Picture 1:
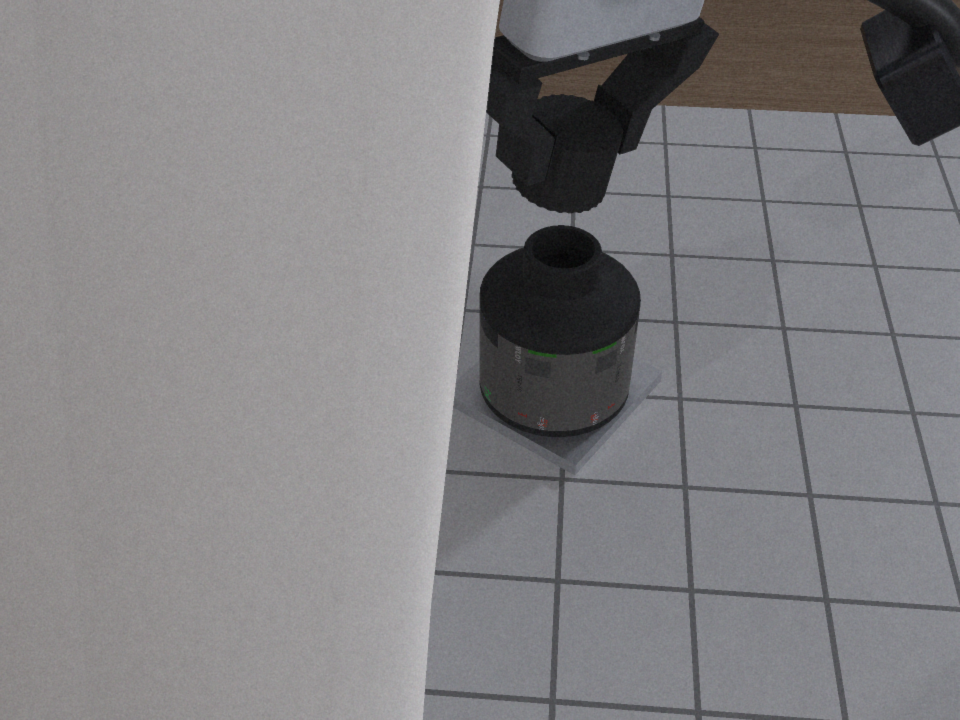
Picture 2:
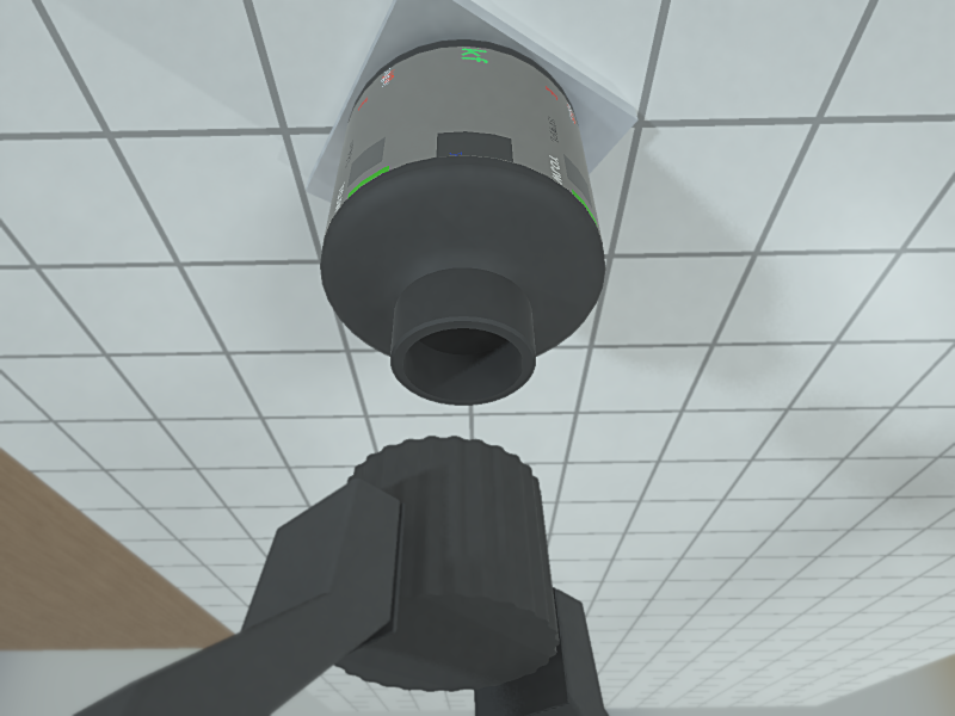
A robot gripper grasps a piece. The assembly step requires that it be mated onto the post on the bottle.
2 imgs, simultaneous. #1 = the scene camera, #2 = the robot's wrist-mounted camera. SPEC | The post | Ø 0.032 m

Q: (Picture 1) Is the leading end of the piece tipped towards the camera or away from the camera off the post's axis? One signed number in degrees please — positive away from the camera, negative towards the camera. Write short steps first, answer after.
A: If it were straight, the piece would be seen about 55° from end-on
It's seen about 55° from end-on
Its rear end leans 55 - 55 = 0°
Answer: 0
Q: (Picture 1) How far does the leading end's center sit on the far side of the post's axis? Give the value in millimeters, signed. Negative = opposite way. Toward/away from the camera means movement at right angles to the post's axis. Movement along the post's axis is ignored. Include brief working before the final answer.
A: Picture 1: leading end at [558, 183], post at [562, 248]
Picture 2: leading end at [443, 498], post at [463, 367]
Let g be the gap along the axis, d the offset away from picture 1's camera, and s the offset to the right in picture 1
s ≈ -3.4 mm
In picture 1 it looks 25.3 mm out along the axis: 0.78 g + 0.62 d = 25.3
In picture 2 it looks -3.8 mm across the axis (right is positive): -1.0 d - 0.03 s = -3.8
Solving: g = 29.3 mm, d = 3.9 mm
Answer: 3.9
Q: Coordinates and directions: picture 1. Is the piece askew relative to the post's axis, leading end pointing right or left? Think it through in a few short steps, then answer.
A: Leading end at [558, 183]
20 mm back along its center line: [569, 141]
If it were straight, that would be at [561, 139]
The difference has a component of 8.6 px right
At about 2.62 px/mm, that's 8.6 / 2.62 = 3.3 mm
Its rear end leans asin(3.3 / 20) = 9° that way, so its leading end points left
Answer: Left
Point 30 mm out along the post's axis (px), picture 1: [566, 187]
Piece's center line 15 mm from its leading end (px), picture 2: [442, 570]
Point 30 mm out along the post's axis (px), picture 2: [463, 494]
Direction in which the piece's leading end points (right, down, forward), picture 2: [-0.02, -0.68, 0.73]
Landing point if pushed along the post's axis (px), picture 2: [446, 376]
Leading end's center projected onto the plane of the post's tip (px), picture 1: [555, 241]
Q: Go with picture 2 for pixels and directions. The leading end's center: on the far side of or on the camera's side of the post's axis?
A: Far side
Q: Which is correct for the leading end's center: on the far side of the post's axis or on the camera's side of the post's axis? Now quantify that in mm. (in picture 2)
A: 3.5 mm to the far side
